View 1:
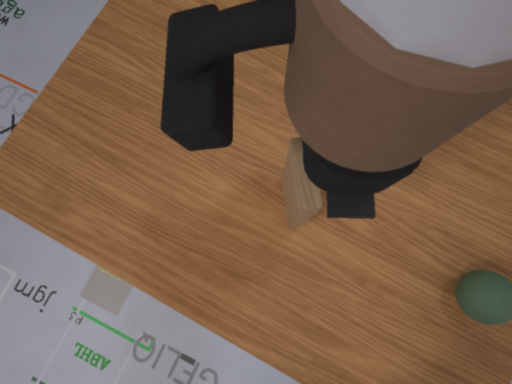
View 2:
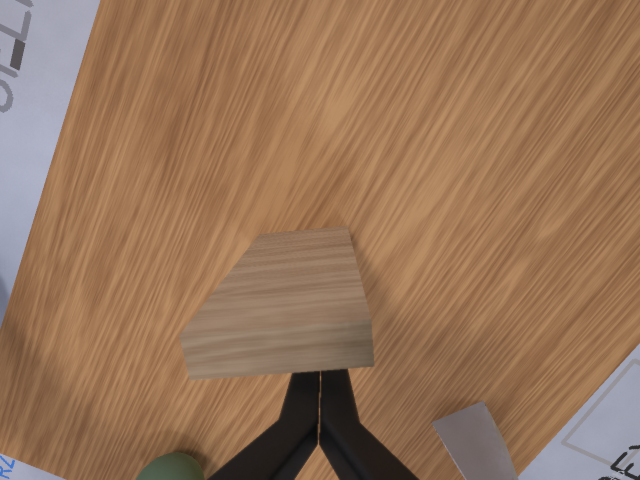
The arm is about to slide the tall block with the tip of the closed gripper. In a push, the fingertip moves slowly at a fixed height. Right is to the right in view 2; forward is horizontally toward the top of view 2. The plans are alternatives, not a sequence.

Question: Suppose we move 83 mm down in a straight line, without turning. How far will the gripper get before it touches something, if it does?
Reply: About 32 mm

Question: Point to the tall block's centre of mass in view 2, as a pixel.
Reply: (295, 276)

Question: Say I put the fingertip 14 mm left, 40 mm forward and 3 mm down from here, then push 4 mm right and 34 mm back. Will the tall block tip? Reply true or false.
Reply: true
